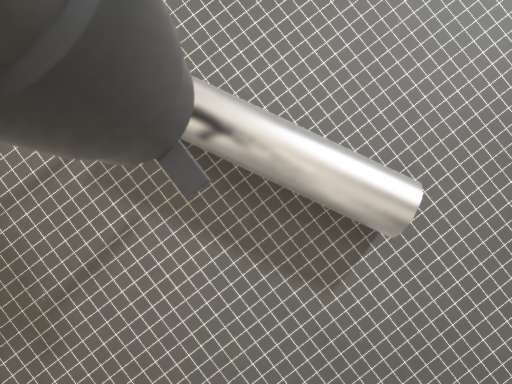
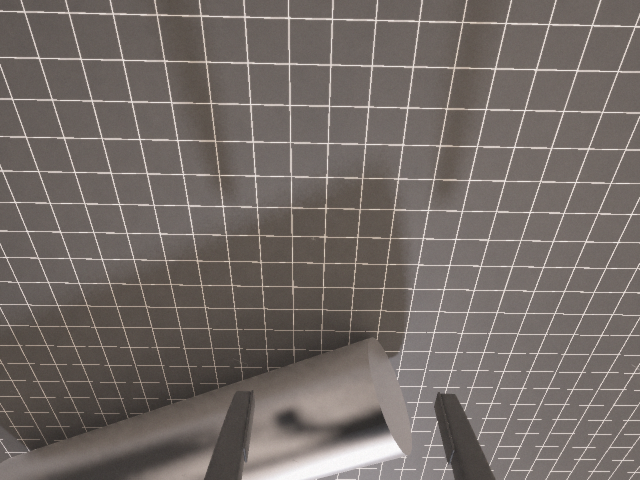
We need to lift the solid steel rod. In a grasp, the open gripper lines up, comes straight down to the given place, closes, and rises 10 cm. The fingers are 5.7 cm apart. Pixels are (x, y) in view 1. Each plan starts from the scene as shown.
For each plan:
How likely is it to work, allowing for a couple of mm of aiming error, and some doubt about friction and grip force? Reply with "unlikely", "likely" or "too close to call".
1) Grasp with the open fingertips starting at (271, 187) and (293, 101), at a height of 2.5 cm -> too close to call
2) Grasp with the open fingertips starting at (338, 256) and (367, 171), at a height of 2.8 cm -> unlikely
